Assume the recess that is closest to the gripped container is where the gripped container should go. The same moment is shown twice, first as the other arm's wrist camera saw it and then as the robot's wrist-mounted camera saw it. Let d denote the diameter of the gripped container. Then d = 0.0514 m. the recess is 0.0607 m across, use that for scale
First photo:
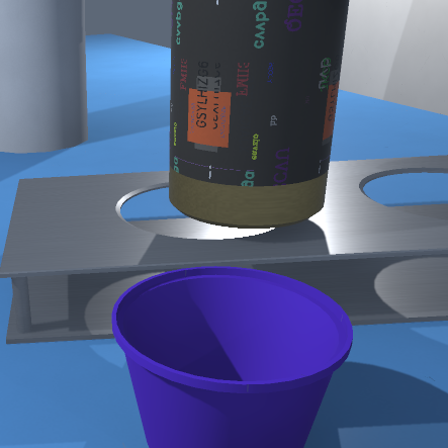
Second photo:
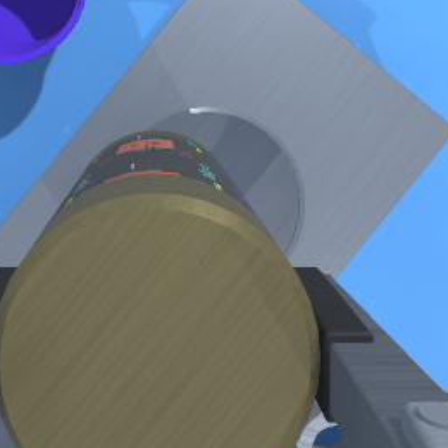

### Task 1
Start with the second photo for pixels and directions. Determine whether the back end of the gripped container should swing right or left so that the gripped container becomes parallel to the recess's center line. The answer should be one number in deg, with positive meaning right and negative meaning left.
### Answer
1
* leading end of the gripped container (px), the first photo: (243, 202)
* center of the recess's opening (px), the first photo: (202, 205)
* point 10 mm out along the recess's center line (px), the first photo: (203, 179)
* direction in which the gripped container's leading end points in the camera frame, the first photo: [0.05, 0.92, 0.40]
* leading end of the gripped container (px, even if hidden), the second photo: (155, 210)
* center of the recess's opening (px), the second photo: (208, 204)
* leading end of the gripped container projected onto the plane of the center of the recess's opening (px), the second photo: (154, 206)
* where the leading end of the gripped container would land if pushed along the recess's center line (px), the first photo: (243, 216)
